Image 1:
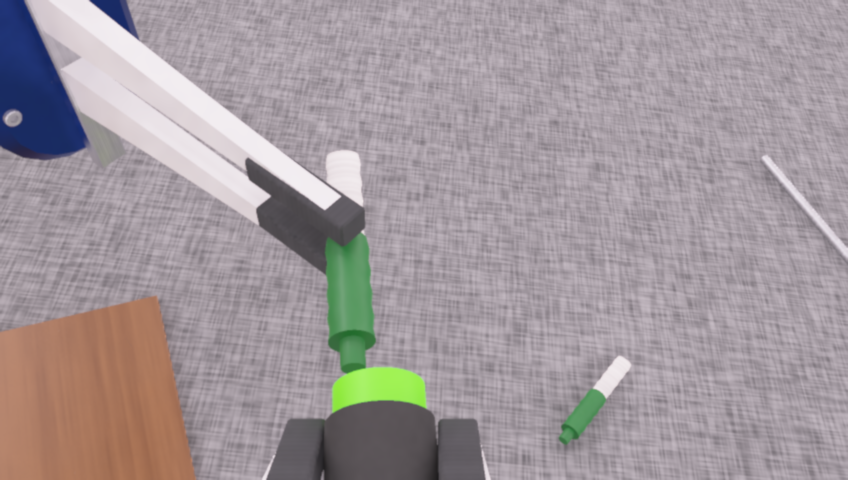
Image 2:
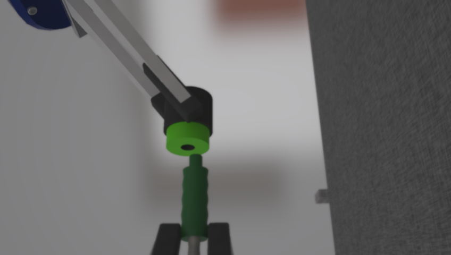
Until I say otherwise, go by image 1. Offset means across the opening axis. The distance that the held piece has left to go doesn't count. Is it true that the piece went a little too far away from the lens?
Yes
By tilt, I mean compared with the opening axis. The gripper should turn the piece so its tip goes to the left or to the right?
So the tip goes to the left.
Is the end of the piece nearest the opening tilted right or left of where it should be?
right
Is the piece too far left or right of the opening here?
left
